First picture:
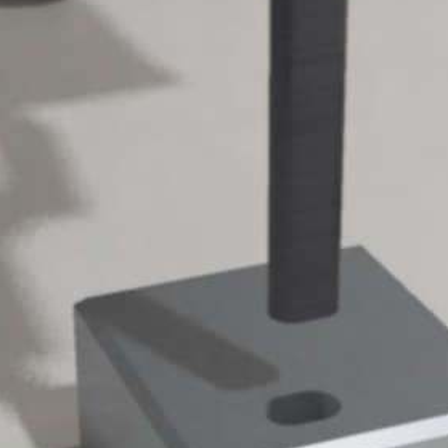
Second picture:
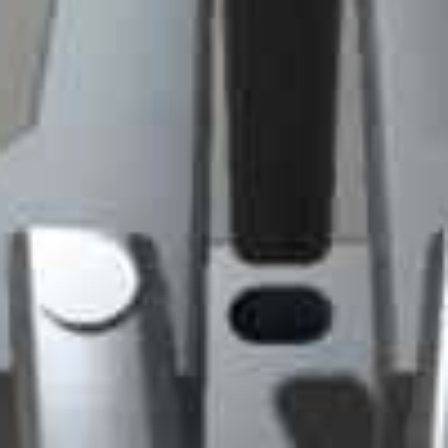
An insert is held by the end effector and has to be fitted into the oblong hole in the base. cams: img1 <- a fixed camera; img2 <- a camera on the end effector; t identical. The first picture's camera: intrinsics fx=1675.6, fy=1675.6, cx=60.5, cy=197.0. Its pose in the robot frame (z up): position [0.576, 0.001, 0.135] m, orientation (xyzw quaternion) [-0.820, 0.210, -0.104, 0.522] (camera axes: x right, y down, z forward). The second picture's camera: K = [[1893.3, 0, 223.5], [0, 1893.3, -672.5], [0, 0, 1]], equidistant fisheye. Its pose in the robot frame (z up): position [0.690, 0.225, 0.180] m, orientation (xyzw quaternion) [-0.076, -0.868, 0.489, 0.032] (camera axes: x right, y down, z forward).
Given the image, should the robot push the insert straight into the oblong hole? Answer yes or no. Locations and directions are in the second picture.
Yes. It's lined up and straight, so slide it straight in.
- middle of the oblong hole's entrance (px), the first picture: (301, 407)
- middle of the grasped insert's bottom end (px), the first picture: (303, 309)
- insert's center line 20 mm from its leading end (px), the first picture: (306, 151)
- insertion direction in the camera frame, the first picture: [0.05, 0.90, 0.43]
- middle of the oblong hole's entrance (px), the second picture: (280, 314)
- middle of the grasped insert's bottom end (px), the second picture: (281, 240)
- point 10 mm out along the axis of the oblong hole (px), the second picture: (281, 260)
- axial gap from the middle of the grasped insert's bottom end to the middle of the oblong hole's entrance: 13.5 mm
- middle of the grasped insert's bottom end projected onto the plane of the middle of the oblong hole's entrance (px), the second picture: (280, 315)
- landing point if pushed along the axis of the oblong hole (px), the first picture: (301, 407)
